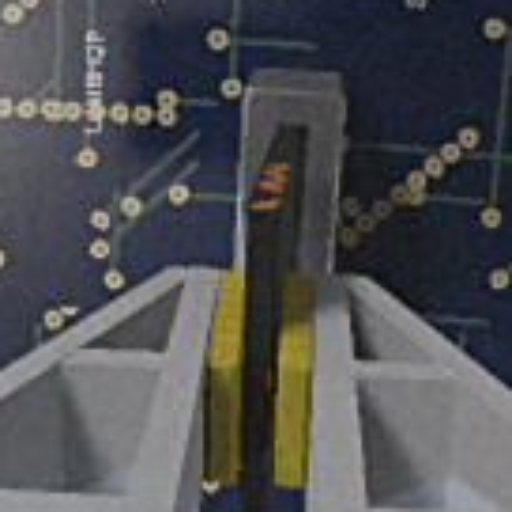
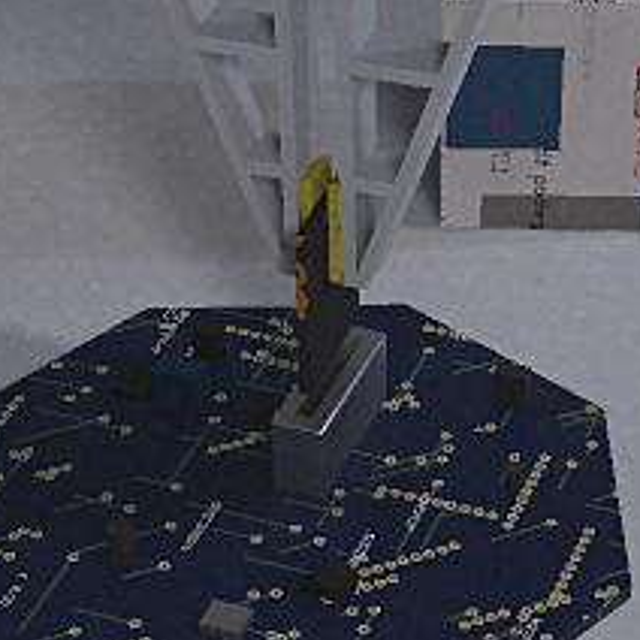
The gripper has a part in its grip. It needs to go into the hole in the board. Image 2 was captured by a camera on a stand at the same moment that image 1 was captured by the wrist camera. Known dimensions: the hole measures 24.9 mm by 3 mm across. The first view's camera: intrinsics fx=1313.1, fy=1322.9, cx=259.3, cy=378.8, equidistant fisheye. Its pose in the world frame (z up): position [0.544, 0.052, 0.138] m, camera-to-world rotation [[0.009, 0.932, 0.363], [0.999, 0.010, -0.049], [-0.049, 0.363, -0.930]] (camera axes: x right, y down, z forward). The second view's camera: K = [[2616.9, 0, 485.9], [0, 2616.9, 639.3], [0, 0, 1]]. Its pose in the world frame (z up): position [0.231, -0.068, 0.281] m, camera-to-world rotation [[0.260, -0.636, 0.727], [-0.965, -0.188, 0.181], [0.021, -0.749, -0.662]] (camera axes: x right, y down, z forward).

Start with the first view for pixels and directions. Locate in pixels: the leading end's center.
(279, 264)
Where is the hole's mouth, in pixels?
(283, 253)
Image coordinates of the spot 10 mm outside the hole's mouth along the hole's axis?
(280, 284)
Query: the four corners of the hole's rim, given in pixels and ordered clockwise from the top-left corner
(276, 123), (308, 126), (290, 376), (260, 374)
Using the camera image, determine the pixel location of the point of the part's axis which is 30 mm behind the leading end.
(257, 368)
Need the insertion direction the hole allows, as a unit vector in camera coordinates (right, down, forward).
[0.05, -0.36, 0.93]
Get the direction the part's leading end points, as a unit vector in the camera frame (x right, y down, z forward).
[0.07, -0.32, 0.94]
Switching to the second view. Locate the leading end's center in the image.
(330, 353)
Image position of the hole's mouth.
(330, 375)
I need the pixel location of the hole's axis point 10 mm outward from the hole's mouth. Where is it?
(328, 327)
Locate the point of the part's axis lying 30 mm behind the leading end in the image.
(327, 206)
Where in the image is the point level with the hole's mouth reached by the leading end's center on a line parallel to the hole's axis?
(330, 377)
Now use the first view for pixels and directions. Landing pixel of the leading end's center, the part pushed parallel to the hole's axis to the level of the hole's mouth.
(281, 250)
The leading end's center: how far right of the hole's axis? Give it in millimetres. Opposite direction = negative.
-0.3
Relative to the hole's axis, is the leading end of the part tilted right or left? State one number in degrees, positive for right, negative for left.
1.2
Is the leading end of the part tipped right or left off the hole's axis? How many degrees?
right, 1.2°
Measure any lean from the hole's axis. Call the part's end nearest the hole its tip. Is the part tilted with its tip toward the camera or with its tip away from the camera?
It's tilted 2.2° with its tip away from the camera.
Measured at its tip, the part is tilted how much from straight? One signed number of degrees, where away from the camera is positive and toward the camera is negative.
+2.2°
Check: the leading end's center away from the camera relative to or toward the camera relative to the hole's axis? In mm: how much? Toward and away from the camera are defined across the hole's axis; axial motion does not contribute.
toward, 0.3 mm
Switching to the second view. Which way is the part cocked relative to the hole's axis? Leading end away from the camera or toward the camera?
away
